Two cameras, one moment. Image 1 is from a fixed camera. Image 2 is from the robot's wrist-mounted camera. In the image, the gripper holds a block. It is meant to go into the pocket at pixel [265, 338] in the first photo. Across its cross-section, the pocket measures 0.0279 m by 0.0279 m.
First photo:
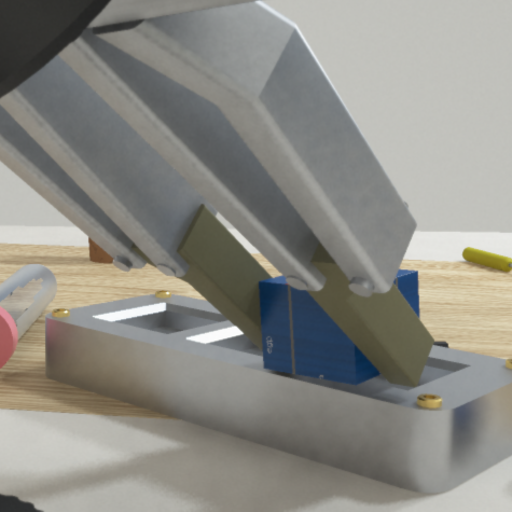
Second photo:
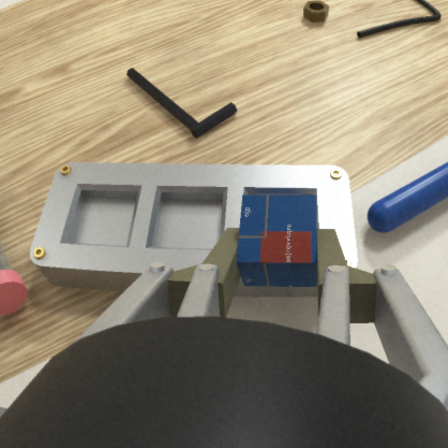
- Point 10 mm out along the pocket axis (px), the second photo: [184, 202]

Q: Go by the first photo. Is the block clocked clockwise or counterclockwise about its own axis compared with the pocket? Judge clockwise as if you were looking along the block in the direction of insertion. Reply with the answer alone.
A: Clockwise

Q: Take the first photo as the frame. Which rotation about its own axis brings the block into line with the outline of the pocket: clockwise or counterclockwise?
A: Counterclockwise

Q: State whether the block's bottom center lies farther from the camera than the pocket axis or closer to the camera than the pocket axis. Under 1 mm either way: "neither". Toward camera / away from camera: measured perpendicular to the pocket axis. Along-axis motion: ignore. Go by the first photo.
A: Closer
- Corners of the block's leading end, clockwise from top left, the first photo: [263, 368], [331, 344], [421, 357], [356, 385]

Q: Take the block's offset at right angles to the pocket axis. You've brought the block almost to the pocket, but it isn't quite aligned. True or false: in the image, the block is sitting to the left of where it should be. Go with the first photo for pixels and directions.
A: False

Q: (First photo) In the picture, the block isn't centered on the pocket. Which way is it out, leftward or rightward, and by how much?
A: Rightward, 20.1 mm
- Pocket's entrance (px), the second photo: [187, 216]
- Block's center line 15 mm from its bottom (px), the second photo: [278, 236]
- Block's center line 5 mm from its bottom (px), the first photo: [341, 342]
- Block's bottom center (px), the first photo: [342, 363]
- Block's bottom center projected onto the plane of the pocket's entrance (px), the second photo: [280, 259]
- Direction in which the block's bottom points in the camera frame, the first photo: [0.07, 0.99, 0.13]

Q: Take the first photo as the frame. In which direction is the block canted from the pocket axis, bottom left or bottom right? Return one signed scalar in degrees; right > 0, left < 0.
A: +5

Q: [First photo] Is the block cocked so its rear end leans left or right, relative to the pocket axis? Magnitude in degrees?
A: 5° left
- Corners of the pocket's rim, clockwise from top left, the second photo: [160, 189], [223, 190], [218, 246], [150, 244]
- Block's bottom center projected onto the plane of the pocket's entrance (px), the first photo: [341, 380]
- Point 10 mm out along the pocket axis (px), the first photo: [266, 304]
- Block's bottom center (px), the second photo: [281, 254]
